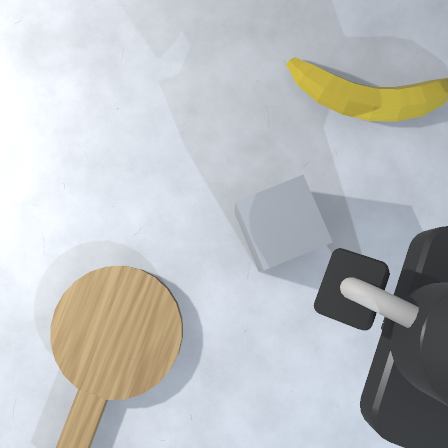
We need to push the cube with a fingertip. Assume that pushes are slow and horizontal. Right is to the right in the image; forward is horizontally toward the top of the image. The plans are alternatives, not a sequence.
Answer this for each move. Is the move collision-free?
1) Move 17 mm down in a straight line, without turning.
Yes.
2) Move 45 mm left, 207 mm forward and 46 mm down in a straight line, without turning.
No.
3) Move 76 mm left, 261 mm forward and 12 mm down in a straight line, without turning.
No.
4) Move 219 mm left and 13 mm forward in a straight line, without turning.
Yes.
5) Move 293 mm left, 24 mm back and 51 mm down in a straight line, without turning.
No.
